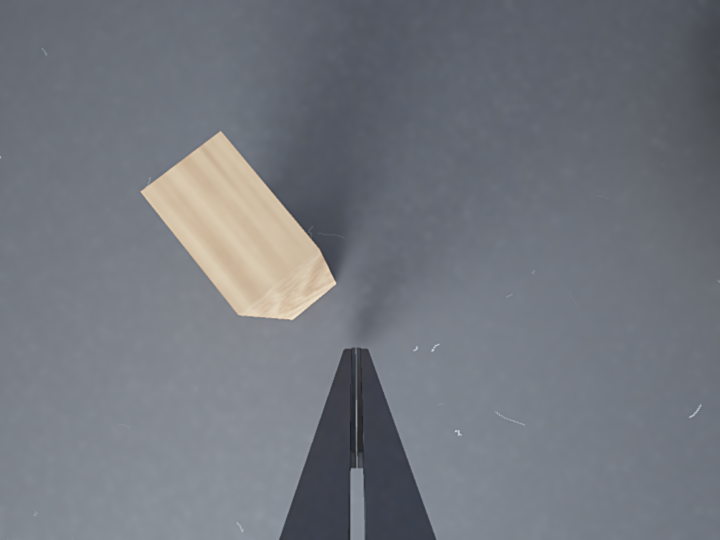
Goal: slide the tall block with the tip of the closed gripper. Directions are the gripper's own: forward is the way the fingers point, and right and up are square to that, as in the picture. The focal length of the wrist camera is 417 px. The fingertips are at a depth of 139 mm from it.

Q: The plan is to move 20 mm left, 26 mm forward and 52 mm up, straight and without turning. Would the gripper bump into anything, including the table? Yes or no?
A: Yes

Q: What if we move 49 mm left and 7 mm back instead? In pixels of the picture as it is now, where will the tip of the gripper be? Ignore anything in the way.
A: (202, 369)
